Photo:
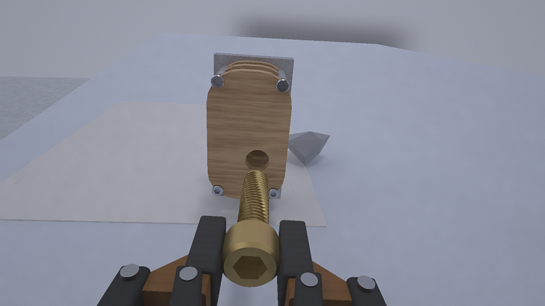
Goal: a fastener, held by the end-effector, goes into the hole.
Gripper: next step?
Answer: It's lined up and straight, so push it straight in.
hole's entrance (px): x=257, y=161
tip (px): x=256, y=180
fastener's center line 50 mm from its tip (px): x=250, y=258
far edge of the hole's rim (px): x=256, y=171
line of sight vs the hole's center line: 26°
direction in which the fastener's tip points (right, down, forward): [0.00, -0.41, 0.91]
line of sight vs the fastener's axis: 30°
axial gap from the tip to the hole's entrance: 21 mm
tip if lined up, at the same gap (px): x=256, y=180
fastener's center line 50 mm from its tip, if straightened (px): x=250, y=258
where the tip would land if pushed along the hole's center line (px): x=257, y=161
